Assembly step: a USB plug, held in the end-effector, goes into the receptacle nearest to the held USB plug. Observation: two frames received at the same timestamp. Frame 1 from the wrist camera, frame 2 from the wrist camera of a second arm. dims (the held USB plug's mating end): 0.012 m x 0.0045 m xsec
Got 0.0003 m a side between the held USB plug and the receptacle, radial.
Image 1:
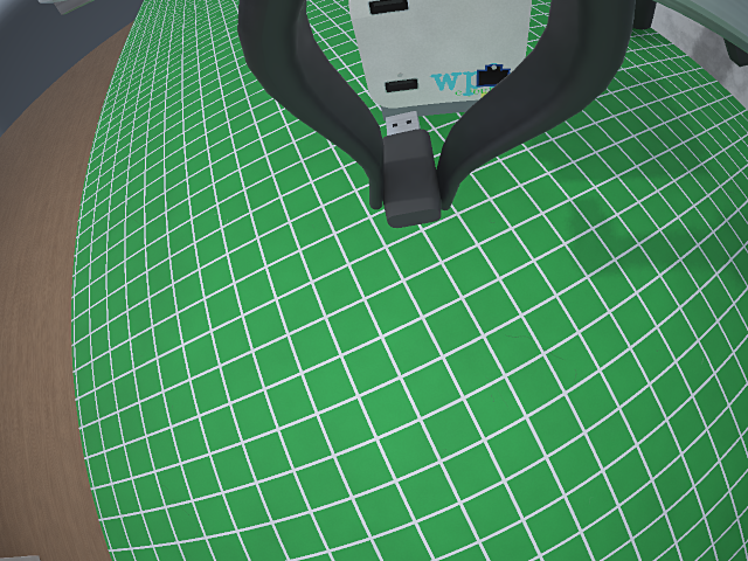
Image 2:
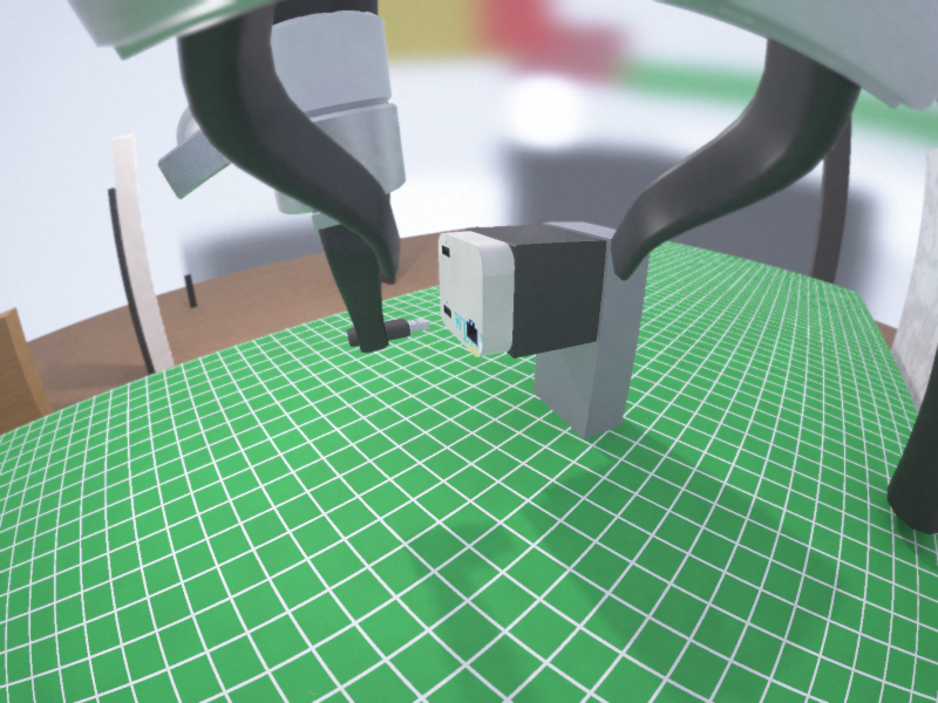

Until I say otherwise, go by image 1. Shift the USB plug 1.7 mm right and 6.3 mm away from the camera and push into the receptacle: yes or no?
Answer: No. That move goes the wrong way. Turn the USB plug 7.9 degrees clockwise, as seen from its back end. Move the USB plug 1.7 mm right and 6.3 mm towards the camera. Then slide it straight in.

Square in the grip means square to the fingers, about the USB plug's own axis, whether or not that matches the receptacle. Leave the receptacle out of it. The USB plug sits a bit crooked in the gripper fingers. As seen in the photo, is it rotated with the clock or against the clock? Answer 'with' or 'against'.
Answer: against

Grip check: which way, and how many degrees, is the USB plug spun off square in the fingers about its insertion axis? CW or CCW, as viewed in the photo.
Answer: CCW 17.5°

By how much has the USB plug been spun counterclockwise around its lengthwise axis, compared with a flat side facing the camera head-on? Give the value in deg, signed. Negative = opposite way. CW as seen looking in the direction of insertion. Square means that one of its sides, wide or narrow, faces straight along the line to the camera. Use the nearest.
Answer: 8.8
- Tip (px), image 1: (402, 117)
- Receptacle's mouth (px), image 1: (401, 85)
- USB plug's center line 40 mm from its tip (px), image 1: (412, 202)
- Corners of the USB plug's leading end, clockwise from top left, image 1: (385, 117), (416, 110), (418, 118), (388, 125)
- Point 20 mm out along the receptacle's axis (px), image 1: (406, 117)
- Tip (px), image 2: (426, 323)
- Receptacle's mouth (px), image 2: (447, 311)
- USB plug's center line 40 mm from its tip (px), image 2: (359, 335)
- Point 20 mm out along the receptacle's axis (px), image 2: (414, 316)
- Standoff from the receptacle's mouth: 12.6 mm
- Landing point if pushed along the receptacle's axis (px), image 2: (446, 320)
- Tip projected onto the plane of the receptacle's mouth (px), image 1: (399, 98)
